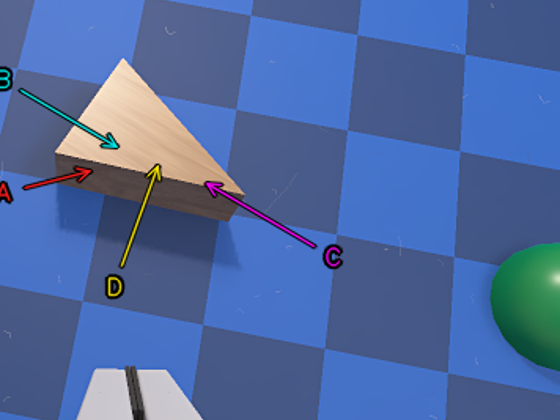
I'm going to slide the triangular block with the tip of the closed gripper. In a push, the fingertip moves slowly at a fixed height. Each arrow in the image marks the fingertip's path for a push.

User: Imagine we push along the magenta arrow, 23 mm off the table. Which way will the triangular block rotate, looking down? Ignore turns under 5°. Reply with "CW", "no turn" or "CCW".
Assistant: no turn

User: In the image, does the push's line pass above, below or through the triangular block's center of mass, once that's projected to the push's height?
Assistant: Through it

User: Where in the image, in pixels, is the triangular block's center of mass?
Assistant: (136, 150)

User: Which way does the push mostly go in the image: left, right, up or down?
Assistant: left
